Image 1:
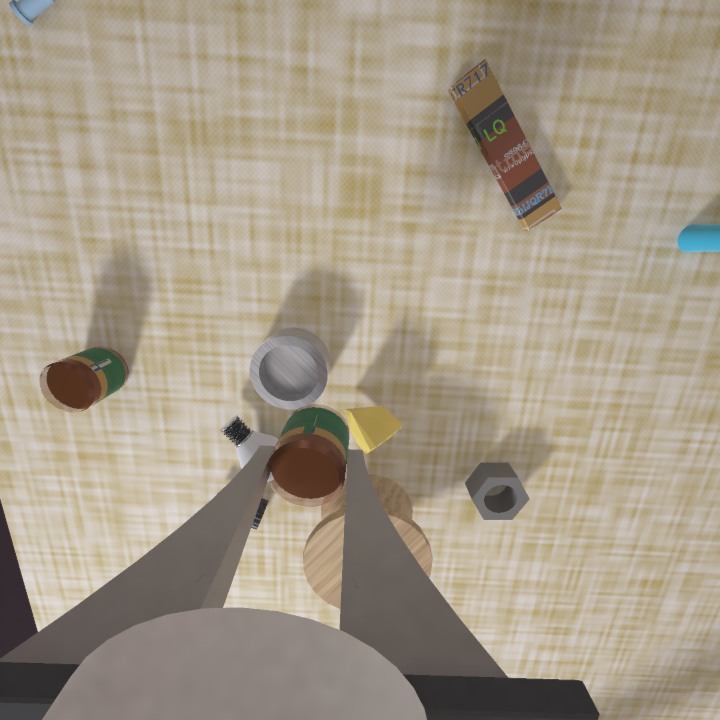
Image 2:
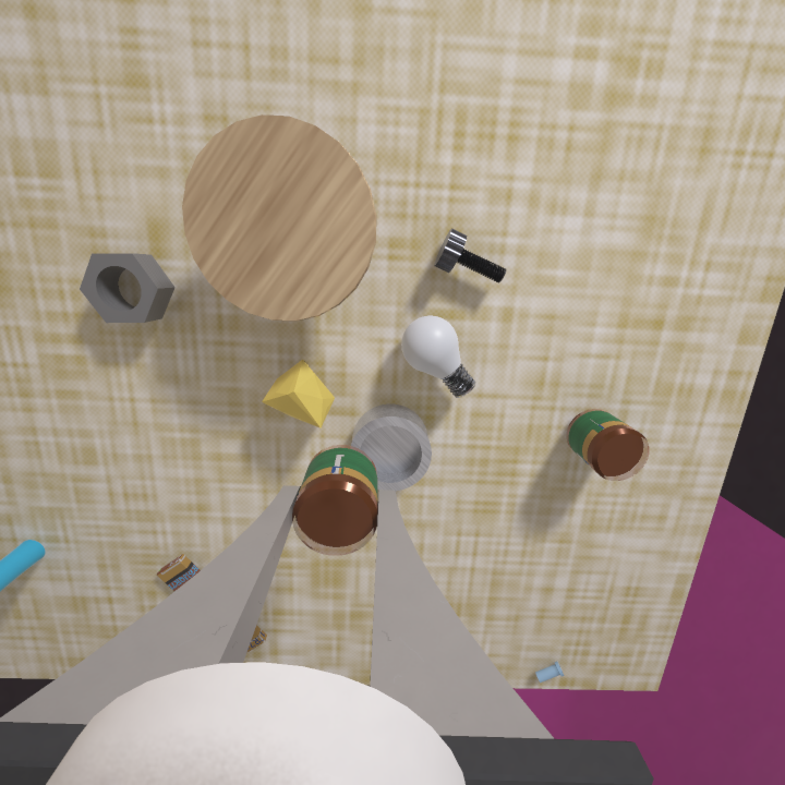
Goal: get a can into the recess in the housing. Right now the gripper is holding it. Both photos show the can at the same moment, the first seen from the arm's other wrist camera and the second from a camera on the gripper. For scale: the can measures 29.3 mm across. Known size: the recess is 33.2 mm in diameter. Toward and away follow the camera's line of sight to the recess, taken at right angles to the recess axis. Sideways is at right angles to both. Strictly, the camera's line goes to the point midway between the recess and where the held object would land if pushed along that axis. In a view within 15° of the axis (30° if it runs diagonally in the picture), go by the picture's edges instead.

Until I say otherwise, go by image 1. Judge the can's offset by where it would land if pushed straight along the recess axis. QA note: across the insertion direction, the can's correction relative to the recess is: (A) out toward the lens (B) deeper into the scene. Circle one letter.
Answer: A
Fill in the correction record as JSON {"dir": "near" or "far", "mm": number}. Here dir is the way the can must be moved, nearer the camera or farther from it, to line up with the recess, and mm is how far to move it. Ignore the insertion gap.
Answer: {"dir": "near", "mm": 3}
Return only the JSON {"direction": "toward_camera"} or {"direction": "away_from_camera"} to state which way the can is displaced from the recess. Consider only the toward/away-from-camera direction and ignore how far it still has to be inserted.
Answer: {"direction": "away_from_camera"}
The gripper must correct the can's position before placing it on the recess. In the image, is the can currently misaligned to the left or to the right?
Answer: To the right
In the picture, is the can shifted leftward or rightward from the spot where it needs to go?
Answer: It's shifted rightward.
